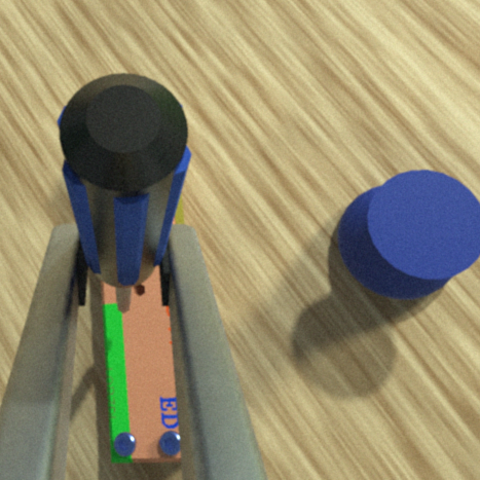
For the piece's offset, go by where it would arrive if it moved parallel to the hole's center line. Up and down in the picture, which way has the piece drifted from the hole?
Down
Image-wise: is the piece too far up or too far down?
Too far down
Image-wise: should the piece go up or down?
Up
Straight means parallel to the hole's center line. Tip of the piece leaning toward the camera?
No
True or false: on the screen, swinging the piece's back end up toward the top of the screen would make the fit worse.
True
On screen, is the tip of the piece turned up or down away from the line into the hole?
down
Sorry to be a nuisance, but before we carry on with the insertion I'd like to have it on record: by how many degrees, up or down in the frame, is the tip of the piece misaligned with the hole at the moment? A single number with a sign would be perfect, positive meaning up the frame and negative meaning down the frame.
-8.4°
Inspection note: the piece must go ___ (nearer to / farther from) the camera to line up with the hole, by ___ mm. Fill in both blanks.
Nearer to, 0.9 mm
